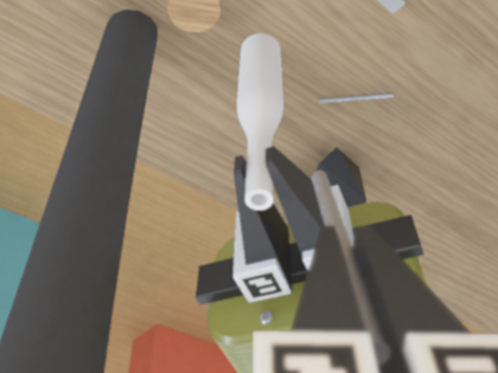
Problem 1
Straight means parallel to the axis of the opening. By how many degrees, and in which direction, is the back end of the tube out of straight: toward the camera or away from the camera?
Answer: 21°, toward the camera

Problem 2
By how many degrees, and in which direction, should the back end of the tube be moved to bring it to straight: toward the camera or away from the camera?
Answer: 21°, away from the camera

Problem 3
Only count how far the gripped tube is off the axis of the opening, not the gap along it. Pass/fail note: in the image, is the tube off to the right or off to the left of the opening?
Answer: Off to the right

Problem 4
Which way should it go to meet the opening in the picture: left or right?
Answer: Left

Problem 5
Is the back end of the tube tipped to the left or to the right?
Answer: right

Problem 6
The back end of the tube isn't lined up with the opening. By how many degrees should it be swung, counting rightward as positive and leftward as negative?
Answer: -2°

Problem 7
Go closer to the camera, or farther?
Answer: Farther.
